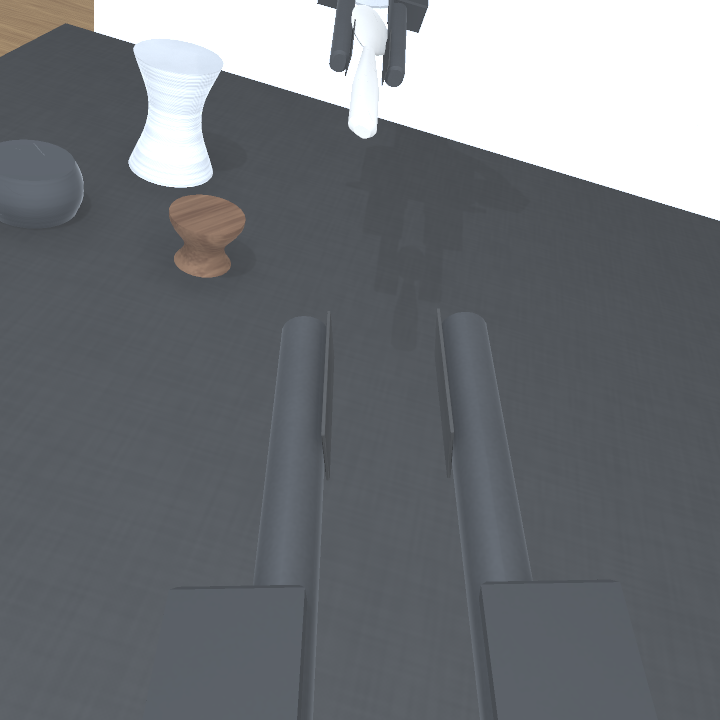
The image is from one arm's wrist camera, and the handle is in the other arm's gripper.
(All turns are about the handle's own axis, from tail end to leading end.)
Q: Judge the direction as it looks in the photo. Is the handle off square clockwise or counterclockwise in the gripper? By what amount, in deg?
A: Clockwise, 22 degrees
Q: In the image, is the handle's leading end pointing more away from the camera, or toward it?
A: Toward
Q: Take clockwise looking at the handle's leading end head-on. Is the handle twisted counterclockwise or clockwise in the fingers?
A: Clockwise
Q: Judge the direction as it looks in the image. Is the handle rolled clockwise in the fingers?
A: Yes
